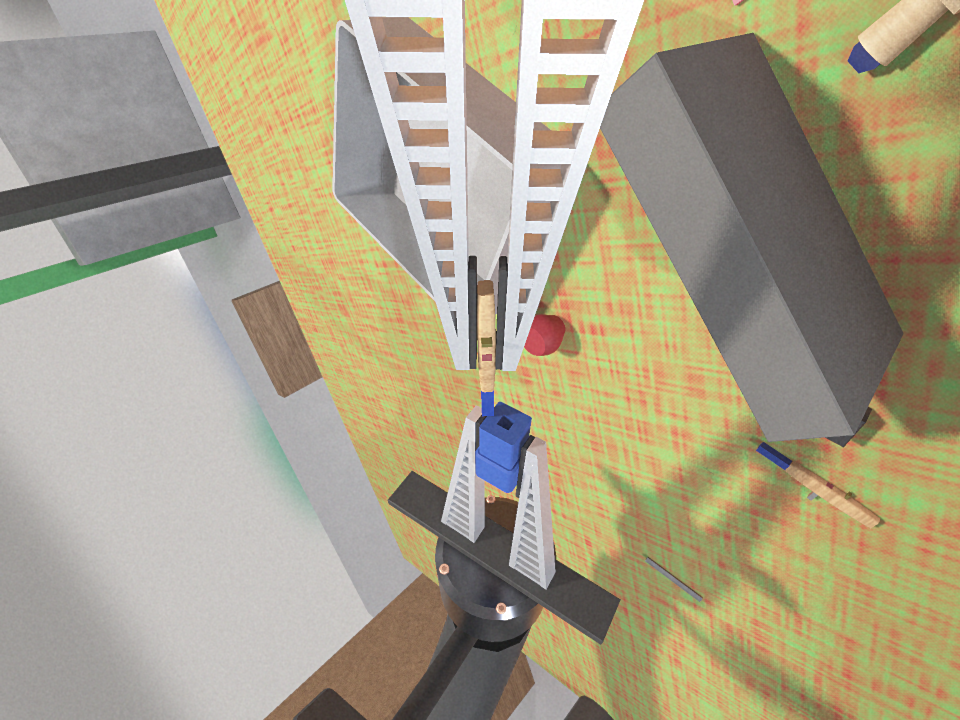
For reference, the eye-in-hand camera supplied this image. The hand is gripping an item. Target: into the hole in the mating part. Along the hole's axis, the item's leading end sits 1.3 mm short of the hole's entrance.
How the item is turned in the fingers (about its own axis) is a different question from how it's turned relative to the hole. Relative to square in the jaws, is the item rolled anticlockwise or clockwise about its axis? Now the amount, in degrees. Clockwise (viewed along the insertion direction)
2° anticlockwise

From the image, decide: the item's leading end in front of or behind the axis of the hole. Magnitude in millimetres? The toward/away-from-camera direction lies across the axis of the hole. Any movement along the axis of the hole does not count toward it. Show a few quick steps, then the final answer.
Leading end at (487, 411), hole at (505, 422)
Gap along the axis ≈ 1.3 mm
Pushed straight in, it lands at (487, 413)
Its miss has a component of 7.9 px away from the viewer
Scale that way ≈ 2.38 px/mm
Offset = 7.9 / 2.38 = 3.3 mm
=> 3.3 mm behind

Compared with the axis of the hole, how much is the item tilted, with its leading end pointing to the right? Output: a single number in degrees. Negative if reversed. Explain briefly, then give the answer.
Leading end at (487, 411)
50 mm back along its center line: (485, 305)
If it were straight, that would be at (490, 301)
The difference has a component of 4.7 px to the left
At about 3.72 px/mm, that's 4.7 / 3.72 = 1.3 mm
Its rear end leans asin(1.3 / 50) = 1° that way, so its leading end points to the right
=> 1

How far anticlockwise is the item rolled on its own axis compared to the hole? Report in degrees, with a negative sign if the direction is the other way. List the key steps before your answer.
Across its leading end, its midline runs from (481, 411) to (493, 411)
Matched to the hole, that would run from (482, 408) to (492, 413)
So it's rolled about 34° anticlockwise
=> 34

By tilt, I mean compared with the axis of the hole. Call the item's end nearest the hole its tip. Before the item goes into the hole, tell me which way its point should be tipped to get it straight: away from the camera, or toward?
Toward

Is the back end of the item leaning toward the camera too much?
Yes
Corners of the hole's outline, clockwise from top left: (503, 414), (515, 420), (508, 430), (496, 424)
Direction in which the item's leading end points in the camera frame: [0.02, 0.65, 0.76]
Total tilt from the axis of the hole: 2°
